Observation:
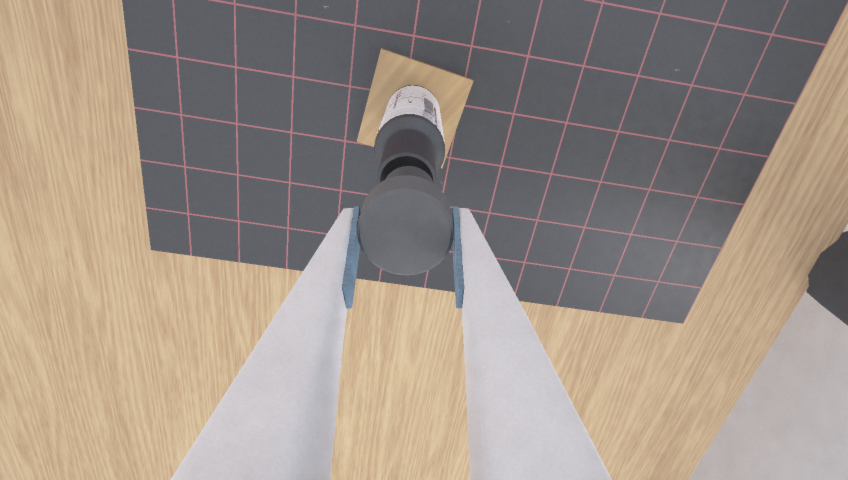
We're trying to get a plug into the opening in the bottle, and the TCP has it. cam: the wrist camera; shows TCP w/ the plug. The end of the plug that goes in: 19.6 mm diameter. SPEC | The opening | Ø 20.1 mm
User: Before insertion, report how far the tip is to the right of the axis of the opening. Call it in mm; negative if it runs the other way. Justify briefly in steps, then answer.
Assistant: Tip at (408,191), opening at (406,182)
Gap along the axis ≈ 13.9 mm
Pushed straight in, it lands at (409,177)
Its miss has a component of 3.0 px to the right
Scale that way ≈ 2.68 px/mm
Offset = 3.0 / 2.68 = 1.1 mm
So: 1.1
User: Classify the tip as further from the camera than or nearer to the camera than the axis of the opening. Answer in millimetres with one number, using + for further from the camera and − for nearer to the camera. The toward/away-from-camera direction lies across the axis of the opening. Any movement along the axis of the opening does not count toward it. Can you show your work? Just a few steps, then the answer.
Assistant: Tip at (408,191), opening at (406,182)
Gap along the axis ≈ 13.9 mm
Pushed straight in, it lands at (409,177)
Its miss has a component of 4.7 px nearer to the camera
Scale that way ≈ 2.54 px/mm
Offset = 4.7 / 2.54 = 1.9 mm
So: -1.9
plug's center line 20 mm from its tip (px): (406,214)
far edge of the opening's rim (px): (404,206)
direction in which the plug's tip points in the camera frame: [0.00, -0.46, 0.89]
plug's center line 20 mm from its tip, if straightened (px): (407,214)
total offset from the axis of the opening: 2.1 mm
